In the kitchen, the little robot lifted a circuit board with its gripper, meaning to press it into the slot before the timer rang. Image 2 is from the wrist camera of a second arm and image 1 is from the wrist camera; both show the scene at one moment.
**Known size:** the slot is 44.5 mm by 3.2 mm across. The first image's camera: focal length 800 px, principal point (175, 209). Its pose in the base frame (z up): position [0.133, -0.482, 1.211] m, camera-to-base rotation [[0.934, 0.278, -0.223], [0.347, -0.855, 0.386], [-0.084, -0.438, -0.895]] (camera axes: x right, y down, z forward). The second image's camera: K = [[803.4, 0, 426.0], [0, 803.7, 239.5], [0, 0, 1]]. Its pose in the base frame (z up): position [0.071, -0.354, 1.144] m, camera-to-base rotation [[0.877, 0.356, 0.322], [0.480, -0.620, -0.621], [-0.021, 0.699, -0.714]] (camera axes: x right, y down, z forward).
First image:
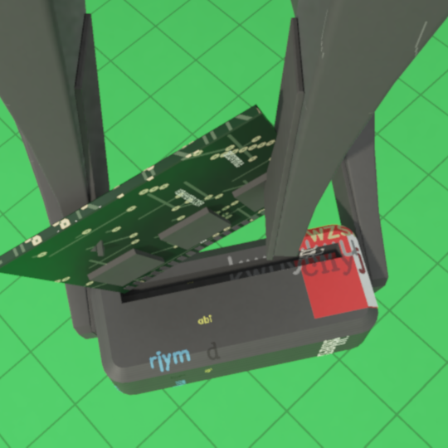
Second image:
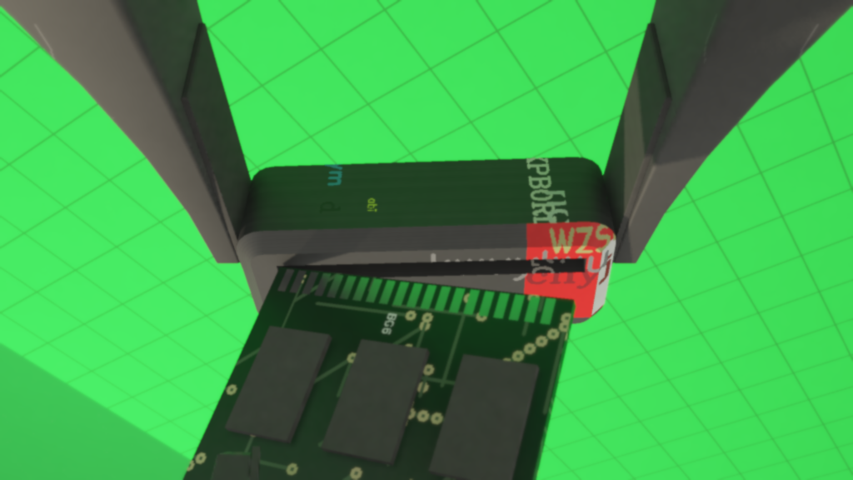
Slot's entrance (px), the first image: (230, 272)
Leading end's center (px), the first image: (216, 237)
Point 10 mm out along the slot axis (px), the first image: (230, 255)
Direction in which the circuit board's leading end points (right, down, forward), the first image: [0.31, 0.16, 0.94]
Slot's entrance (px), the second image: (431, 269)
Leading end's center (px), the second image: (417, 284)
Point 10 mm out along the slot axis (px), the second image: (430, 325)
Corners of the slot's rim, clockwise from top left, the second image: (276, 265), (587, 257), (585, 272), (280, 280)
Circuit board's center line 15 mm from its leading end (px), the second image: (381, 385)
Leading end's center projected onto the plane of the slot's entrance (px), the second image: (418, 245)
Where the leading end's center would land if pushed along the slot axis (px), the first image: (217, 249)

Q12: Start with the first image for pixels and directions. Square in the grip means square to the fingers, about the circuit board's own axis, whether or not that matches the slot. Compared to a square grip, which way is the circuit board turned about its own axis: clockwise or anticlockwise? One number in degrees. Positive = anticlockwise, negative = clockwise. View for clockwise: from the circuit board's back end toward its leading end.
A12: 28

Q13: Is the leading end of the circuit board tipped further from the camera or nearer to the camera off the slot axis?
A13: Further

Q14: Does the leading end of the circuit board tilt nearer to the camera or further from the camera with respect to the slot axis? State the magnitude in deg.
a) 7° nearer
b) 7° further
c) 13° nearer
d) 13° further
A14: d

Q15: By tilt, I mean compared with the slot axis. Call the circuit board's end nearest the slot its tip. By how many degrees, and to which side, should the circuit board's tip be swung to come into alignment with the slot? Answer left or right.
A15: 15 degrees, left

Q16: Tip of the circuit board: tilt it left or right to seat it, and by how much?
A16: Left by 15°

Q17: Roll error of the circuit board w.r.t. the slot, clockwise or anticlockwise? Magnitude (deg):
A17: 13° anticlockwise

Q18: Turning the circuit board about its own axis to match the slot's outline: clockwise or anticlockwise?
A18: Clockwise

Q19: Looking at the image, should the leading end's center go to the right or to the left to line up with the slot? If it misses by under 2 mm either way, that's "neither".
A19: Right

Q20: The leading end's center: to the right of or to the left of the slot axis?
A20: Left

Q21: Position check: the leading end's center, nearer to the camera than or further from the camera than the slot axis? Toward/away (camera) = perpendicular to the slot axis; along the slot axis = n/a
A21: Further

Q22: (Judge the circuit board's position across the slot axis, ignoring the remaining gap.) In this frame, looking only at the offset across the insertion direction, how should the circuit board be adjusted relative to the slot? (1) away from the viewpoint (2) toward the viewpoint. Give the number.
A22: 2
